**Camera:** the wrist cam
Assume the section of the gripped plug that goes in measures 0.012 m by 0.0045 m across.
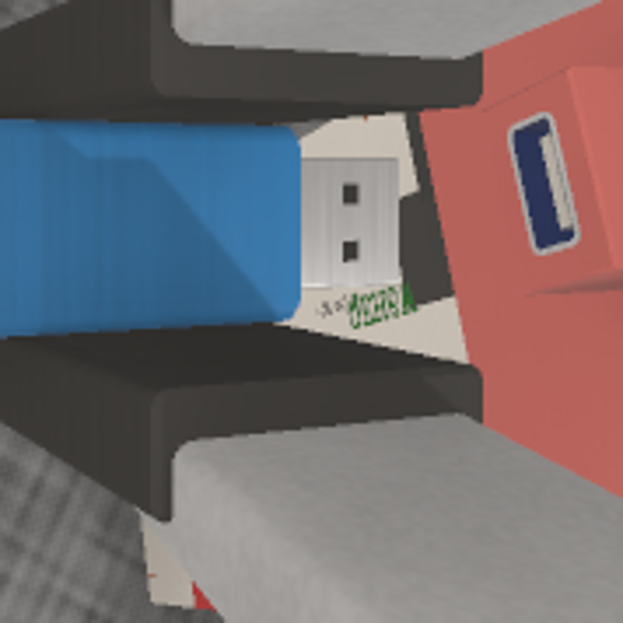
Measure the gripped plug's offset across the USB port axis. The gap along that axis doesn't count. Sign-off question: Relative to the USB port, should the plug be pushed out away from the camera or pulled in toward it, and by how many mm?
In toward the camera, 1.5 mm
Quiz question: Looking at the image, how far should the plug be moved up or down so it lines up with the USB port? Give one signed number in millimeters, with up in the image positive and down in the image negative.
+3.6 mm
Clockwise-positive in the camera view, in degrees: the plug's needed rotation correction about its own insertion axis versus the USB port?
-16°
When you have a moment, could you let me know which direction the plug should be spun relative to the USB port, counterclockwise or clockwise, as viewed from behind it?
Counterclockwise
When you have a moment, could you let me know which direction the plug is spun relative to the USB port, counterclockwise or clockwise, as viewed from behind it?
Clockwise
